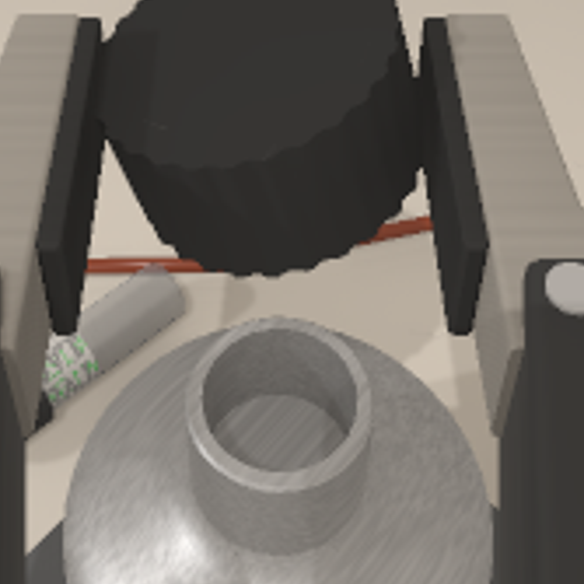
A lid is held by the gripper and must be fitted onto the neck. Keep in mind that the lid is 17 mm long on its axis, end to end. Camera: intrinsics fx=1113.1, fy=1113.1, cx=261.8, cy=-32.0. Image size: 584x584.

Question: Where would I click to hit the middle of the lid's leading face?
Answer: [282, 153]

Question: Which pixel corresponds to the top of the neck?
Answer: [279, 396]

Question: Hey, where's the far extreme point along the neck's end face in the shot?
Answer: [280, 318]

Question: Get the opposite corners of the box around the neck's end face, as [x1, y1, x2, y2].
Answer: [189, 318, 370, 485]

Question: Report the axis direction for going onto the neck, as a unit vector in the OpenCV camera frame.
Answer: [0.00, 0.79, 0.62]

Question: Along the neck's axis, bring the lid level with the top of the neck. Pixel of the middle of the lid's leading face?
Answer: [277, 412]

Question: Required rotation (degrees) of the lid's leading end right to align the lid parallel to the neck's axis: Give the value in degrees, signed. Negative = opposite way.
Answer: -15

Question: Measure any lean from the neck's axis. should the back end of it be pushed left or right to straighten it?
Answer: right

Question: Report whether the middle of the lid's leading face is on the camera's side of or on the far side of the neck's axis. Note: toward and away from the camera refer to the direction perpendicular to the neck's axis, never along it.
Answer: Camera's side

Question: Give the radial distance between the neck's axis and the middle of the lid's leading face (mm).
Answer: 2
